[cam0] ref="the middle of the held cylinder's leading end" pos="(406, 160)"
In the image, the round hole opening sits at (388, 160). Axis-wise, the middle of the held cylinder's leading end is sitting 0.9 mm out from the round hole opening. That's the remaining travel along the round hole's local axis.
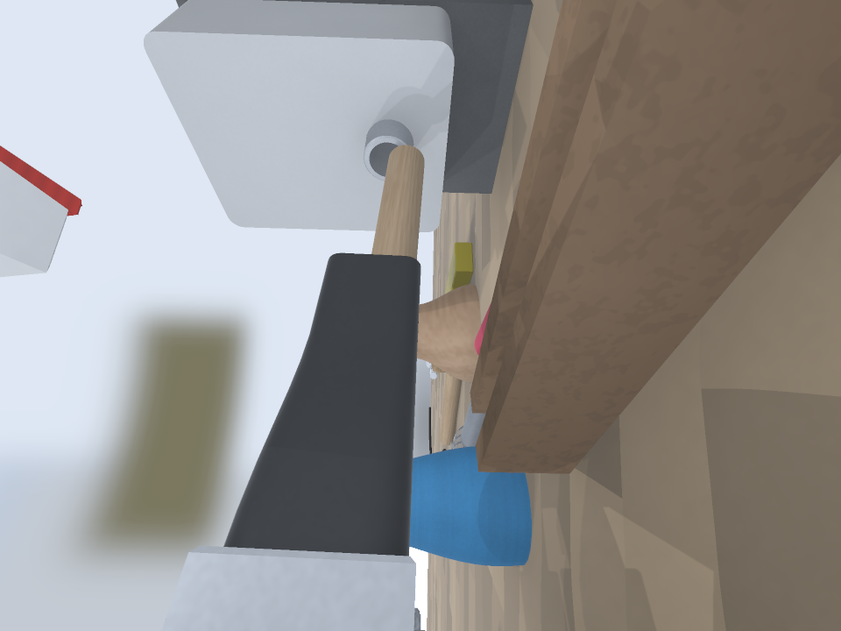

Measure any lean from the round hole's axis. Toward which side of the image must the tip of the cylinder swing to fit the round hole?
Left
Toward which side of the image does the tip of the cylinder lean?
Right
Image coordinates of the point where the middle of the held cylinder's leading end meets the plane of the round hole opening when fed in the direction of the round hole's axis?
(406, 159)
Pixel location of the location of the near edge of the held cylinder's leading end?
(408, 145)
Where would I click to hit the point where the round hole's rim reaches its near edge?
(389, 142)
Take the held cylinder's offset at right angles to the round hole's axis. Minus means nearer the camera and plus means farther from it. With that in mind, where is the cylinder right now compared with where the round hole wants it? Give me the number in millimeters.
-1.1 mm
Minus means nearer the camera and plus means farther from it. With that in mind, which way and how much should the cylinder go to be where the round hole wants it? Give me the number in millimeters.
+1.1 mm
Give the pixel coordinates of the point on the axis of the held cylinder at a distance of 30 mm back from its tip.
(397, 233)
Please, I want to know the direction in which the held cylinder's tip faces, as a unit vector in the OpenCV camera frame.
[0.06, -0.82, 0.57]
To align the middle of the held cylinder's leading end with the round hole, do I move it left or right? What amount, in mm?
Left, 5.4 mm
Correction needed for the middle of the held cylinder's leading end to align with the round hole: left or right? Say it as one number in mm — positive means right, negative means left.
-5.4
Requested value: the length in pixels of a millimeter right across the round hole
3.5
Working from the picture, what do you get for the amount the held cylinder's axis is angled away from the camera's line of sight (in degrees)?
33°
